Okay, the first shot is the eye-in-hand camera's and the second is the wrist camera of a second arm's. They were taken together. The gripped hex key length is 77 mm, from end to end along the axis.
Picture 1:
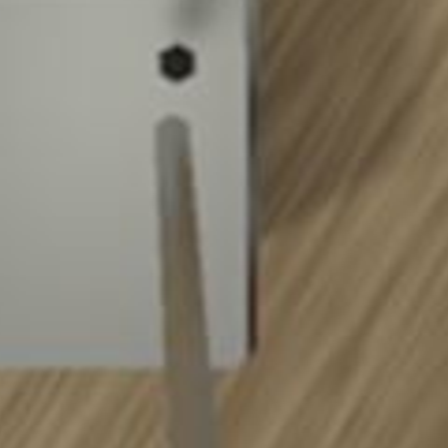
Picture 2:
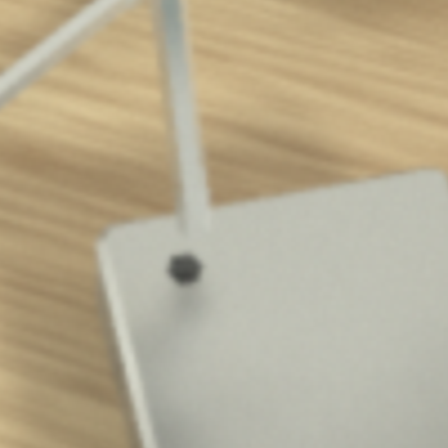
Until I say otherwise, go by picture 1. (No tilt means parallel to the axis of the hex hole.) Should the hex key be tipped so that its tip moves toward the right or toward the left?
Its tip should move toward the right.
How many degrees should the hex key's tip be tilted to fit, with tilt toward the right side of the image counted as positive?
7.4°
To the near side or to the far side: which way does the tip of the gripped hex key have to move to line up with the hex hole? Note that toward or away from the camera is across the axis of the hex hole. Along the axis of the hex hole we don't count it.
near side
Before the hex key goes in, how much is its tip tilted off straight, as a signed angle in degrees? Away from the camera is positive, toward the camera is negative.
+4.9°
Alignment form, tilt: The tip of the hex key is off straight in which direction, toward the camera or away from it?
The tip is off straight by 4.9° away from the camera.
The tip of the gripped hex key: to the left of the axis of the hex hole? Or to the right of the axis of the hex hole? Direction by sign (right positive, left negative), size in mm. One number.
0.5
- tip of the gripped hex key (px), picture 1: (171, 131)
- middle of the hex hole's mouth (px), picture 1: (176, 63)
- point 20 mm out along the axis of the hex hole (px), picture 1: (156, 197)
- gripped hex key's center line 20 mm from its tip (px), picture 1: (180, 273)
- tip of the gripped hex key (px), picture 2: (194, 227)
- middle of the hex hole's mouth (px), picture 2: (184, 269)
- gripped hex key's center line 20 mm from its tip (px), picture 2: (182, 126)
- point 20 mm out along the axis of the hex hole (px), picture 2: (189, 189)
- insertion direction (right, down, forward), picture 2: [0.05, 0.62, 0.78]
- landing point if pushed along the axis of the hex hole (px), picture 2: (192, 264)
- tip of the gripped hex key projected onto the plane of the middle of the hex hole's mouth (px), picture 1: (180, 72)
